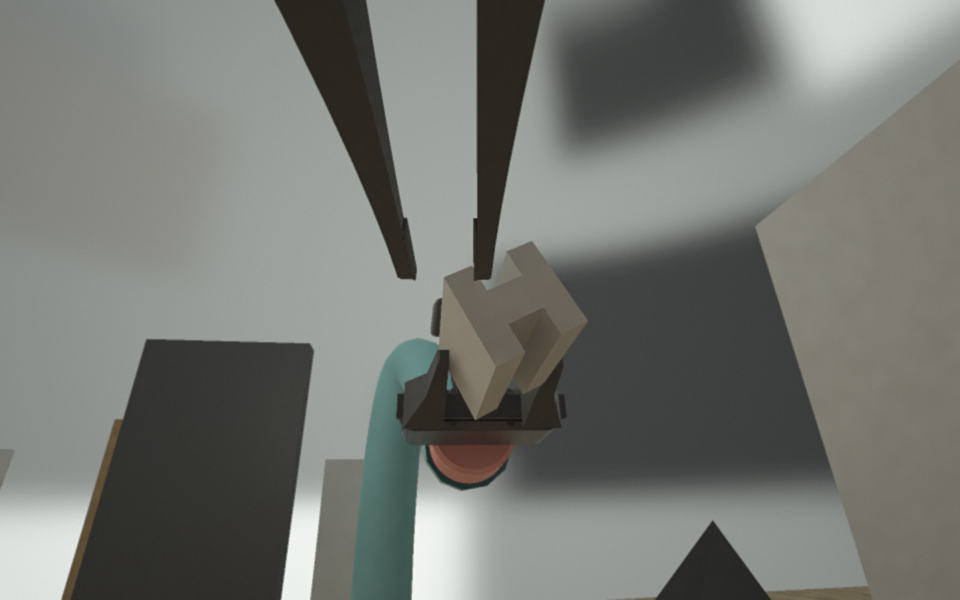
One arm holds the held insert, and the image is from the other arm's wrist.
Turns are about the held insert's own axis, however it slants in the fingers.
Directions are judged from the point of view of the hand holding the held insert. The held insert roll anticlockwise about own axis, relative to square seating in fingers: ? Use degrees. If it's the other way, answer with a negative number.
-27
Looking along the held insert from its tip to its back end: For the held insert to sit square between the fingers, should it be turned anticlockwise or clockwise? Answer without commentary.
clockwise
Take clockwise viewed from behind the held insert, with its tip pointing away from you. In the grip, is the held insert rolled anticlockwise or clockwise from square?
clockwise
